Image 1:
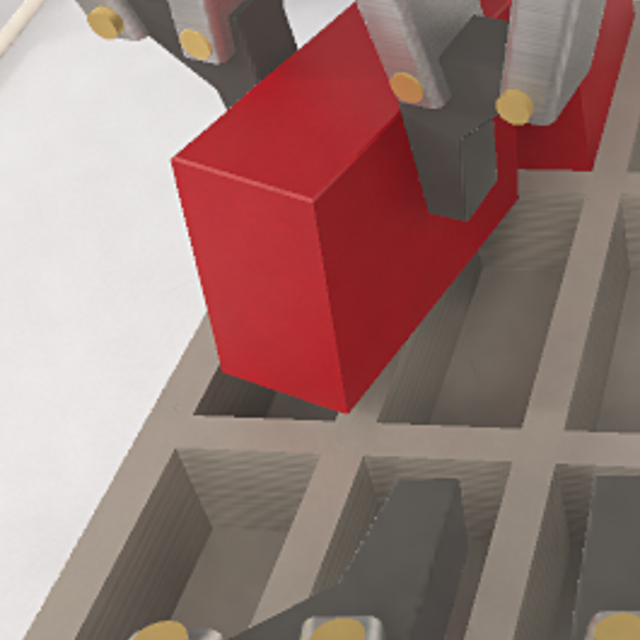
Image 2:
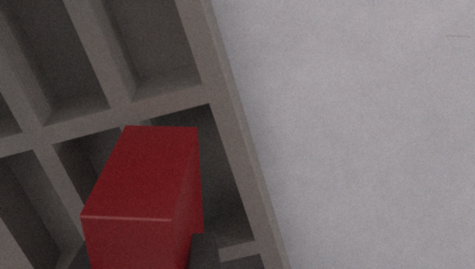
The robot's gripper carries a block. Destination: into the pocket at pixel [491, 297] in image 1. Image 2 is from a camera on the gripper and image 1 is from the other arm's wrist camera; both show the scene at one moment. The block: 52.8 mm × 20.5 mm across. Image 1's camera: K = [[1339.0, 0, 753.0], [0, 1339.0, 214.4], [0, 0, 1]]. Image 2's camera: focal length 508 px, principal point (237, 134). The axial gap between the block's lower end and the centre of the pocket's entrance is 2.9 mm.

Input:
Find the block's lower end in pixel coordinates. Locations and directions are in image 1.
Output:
(383, 279)

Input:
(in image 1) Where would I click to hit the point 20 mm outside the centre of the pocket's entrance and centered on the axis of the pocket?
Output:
(470, 198)

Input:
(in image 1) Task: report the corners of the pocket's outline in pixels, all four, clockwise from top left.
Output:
(465, 189), (586, 192), (521, 428), (375, 423)

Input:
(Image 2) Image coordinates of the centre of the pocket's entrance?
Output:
(119, 205)

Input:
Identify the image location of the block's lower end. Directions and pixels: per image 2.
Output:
(169, 198)

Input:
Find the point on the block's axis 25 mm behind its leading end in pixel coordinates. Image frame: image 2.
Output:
(151, 257)

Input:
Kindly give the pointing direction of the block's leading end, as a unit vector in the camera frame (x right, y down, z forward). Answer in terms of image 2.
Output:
[0.07, -0.52, 0.85]

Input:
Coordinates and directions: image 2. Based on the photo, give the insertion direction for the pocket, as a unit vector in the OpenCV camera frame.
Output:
[-0.03, -0.50, 0.87]

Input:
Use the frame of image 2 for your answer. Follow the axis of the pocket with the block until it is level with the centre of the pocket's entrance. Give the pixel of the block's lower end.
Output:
(170, 193)

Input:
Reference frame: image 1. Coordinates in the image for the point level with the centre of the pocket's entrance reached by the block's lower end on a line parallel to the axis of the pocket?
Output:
(386, 293)

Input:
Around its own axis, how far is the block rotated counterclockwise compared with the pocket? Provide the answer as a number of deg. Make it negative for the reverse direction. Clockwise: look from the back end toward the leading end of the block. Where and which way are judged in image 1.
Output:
-15

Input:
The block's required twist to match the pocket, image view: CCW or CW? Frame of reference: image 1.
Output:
CCW

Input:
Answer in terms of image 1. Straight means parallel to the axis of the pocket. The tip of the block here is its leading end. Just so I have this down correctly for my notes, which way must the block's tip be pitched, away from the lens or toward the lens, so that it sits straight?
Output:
Toward

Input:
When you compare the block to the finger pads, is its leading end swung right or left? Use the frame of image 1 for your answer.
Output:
left

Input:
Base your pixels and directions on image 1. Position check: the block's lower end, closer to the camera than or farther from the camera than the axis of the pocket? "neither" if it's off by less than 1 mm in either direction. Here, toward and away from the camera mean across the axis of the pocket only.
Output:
farther

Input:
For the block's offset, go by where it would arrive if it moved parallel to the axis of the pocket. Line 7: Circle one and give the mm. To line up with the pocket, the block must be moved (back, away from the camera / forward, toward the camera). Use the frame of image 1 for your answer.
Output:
Forward, toward the camera, 6.8 mm

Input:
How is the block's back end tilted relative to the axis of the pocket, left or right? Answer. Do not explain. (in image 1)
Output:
right

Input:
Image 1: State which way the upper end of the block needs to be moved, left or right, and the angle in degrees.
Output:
Left, 6 degrees

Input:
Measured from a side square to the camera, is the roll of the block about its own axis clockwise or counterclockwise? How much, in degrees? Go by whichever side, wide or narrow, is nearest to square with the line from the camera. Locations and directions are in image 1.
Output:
clockwise, 36°
